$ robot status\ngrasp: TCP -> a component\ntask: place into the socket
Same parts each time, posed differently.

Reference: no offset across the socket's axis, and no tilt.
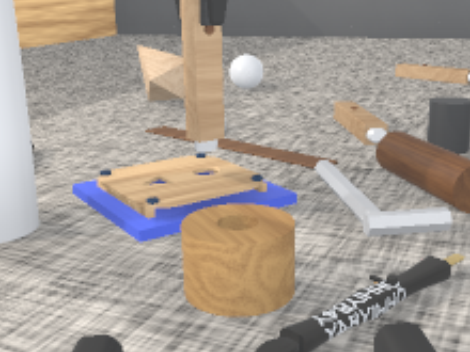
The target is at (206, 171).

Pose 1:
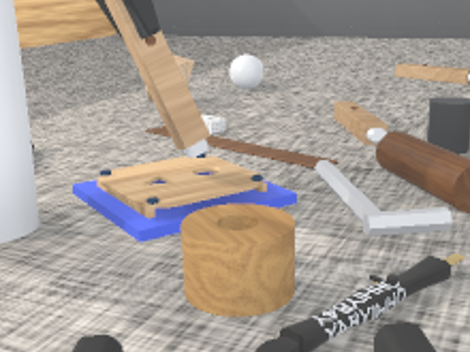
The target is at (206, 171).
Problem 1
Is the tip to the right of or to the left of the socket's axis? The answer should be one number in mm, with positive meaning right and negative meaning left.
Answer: -3.1

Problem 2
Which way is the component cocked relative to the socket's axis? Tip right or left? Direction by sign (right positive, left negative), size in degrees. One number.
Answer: 23
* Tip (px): (199, 153)

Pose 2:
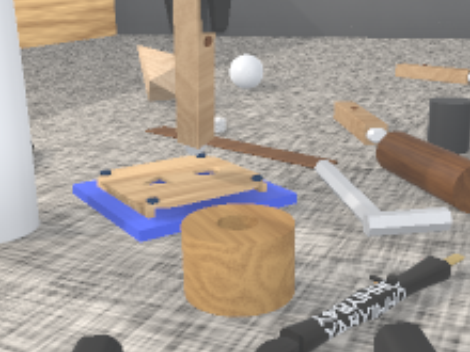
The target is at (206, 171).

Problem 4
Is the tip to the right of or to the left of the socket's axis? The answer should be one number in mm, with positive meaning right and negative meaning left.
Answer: -4.4

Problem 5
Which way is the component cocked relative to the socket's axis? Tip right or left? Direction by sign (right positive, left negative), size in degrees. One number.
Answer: -2
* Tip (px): (195, 149)

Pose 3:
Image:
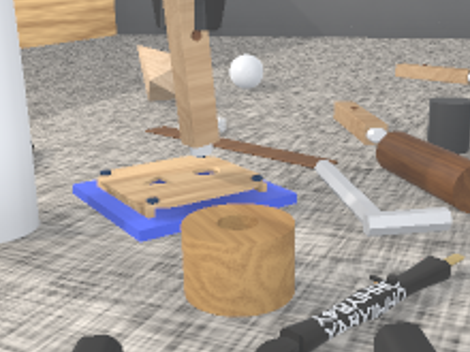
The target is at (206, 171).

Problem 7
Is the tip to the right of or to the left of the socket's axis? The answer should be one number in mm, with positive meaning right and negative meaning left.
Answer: -1.9

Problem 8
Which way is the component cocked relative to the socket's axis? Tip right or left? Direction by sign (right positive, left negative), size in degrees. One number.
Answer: 4
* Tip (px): (201, 153)

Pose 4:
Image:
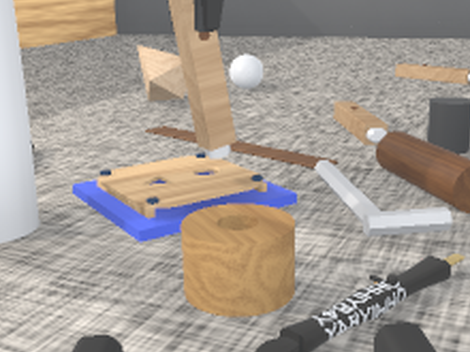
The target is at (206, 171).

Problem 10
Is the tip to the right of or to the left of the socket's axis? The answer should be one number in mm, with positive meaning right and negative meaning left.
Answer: 5.6

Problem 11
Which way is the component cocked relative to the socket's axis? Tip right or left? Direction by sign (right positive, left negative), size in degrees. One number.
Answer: 9
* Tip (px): (219, 155)

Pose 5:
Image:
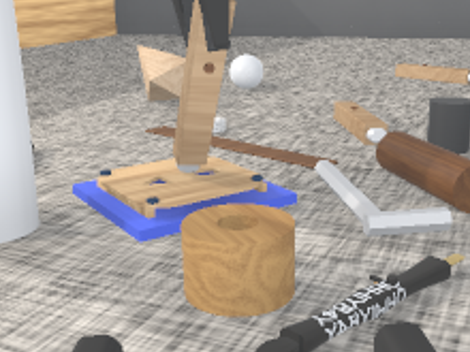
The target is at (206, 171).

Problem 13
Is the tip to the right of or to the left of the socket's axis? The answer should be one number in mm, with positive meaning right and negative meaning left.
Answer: -8.4

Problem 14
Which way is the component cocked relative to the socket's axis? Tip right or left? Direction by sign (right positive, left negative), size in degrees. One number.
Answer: -10
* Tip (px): (187, 168)
